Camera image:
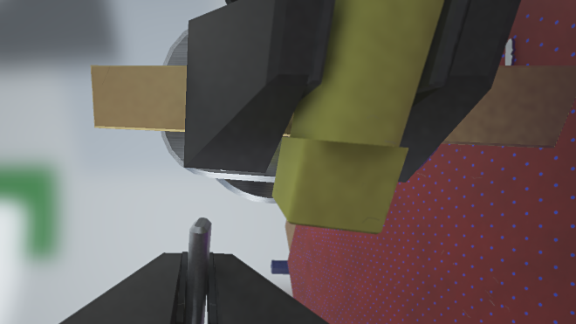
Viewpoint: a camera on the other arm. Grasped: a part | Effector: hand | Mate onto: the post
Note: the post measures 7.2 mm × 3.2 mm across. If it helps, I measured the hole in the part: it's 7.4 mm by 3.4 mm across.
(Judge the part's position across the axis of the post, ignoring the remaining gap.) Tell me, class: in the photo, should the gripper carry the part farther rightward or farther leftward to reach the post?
It should carry it farther leftward.
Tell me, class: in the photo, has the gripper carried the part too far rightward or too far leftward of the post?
It has carried it too far rightward.
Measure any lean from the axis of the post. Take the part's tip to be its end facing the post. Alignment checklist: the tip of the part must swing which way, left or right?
right
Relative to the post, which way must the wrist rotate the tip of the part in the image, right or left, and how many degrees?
Right, 2 degrees
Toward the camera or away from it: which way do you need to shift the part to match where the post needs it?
Away
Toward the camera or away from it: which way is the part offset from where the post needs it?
Toward
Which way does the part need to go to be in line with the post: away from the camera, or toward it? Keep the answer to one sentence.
It needs to go away from the camera.
